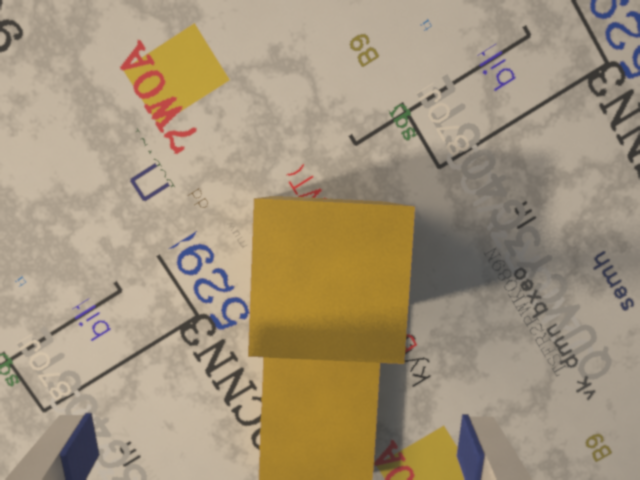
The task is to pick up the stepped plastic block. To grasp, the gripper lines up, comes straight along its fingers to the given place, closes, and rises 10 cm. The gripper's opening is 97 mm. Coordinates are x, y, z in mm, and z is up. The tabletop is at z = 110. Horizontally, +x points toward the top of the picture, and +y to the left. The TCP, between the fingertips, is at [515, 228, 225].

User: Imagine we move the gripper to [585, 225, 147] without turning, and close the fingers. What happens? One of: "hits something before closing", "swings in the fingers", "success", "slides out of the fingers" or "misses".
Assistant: success

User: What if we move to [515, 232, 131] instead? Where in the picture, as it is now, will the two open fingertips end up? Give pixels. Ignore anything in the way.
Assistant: [177, 333] and [390, 334]

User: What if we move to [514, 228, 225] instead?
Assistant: [96, 436] and [458, 437]

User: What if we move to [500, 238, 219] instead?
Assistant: [72, 472] and [415, 473]
